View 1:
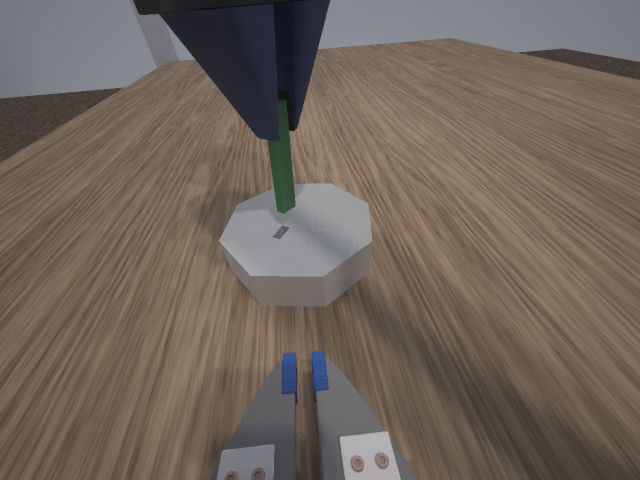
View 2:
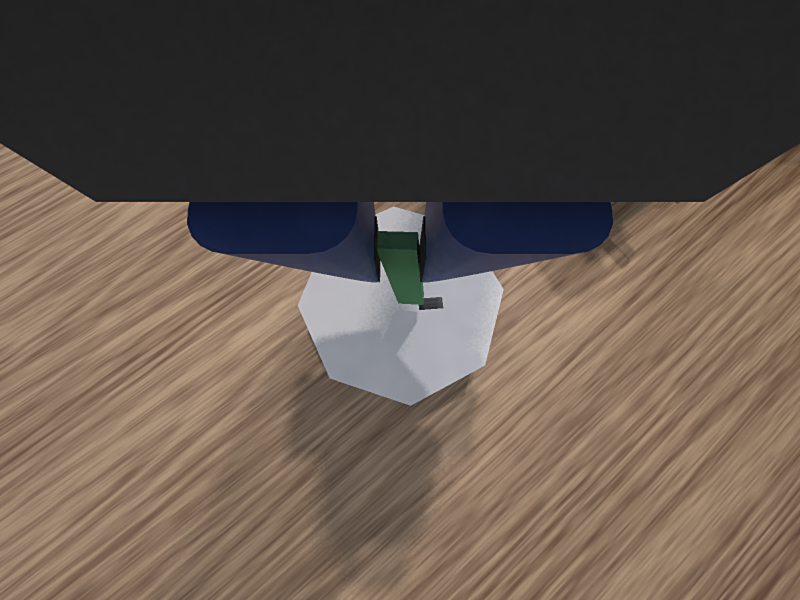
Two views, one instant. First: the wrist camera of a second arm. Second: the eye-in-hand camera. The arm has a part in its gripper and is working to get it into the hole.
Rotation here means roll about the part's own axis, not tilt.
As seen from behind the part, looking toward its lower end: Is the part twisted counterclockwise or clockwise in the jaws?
Clockwise
